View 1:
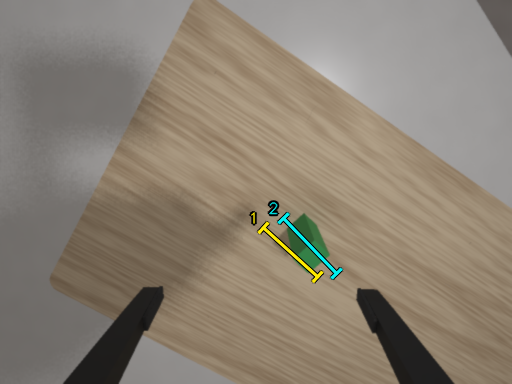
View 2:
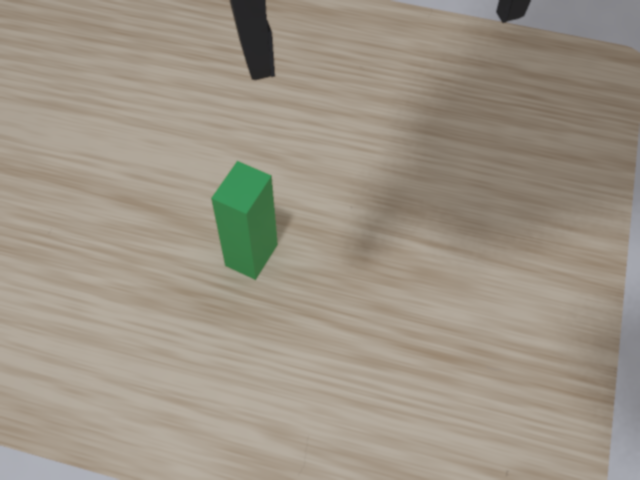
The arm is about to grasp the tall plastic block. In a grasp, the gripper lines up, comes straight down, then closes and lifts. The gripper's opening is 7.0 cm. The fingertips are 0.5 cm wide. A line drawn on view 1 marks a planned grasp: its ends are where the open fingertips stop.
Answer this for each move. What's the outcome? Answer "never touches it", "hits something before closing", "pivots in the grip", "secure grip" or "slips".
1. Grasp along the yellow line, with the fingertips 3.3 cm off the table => never touches it
